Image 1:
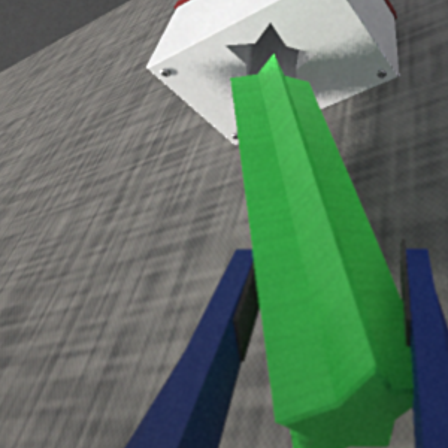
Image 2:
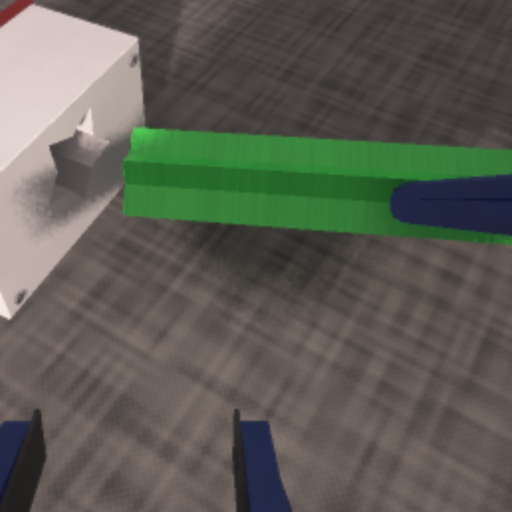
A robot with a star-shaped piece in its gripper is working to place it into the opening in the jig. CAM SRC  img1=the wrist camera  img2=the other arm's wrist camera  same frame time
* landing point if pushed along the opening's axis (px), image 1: [275, 58]
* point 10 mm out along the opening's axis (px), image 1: [267, 77]
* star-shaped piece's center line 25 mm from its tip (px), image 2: [208, 180]
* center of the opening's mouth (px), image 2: [77, 160]
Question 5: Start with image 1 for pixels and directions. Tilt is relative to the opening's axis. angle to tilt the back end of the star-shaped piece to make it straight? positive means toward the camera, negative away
-17°
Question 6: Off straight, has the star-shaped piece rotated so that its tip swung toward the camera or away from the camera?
Away from the camera
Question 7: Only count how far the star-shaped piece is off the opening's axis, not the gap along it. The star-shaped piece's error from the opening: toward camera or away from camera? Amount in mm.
Toward camera, 1.8 mm.
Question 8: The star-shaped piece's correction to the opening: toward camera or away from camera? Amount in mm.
Away from camera, 1.8 mm.
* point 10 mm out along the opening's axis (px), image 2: [102, 170]
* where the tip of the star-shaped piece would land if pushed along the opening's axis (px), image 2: [81, 155]
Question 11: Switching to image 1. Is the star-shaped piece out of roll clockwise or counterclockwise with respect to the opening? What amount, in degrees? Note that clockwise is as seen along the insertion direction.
7° clockwise
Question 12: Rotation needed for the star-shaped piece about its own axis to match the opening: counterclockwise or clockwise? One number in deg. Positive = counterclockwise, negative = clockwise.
+7
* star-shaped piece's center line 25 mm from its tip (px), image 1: [278, 125]
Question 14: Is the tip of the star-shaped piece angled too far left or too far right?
Too far left
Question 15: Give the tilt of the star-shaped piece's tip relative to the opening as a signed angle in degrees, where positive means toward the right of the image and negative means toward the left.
-12°
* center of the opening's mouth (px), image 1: [271, 61]
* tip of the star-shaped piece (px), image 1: [269, 90]
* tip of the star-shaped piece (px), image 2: [130, 175]
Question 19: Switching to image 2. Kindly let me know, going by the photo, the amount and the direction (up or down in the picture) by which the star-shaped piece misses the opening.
Up, 1.9 mm
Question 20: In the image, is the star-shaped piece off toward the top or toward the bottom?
Top
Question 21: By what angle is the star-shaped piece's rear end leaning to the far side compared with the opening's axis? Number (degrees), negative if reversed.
+11
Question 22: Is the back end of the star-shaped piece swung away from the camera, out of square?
Yes
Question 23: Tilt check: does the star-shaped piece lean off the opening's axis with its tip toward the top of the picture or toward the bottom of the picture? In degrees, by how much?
17° down
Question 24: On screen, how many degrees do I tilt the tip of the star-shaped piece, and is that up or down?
17°, up
